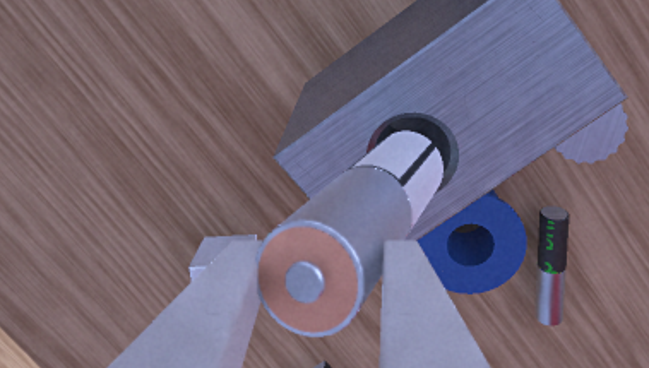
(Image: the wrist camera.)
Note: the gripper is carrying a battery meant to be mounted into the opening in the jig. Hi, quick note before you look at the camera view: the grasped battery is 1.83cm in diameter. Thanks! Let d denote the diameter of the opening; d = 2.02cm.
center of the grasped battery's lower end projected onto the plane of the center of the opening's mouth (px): (407, 158)
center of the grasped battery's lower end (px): (408, 166)
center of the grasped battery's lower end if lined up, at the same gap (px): (413, 163)

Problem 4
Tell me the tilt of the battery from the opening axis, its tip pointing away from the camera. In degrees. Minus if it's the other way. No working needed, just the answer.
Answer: 12

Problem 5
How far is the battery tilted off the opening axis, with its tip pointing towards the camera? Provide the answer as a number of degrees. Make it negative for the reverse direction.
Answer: -12
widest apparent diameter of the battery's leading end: 73 px
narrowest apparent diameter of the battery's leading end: 67 px
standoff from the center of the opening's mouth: 4.4 mm

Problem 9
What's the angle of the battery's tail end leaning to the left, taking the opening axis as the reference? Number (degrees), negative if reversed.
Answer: 14

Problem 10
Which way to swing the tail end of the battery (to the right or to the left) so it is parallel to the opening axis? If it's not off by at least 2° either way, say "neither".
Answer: right

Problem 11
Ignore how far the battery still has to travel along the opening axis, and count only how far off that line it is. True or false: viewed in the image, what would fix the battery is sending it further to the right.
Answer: True

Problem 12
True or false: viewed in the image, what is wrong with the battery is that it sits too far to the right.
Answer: False
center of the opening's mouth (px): (412, 156)
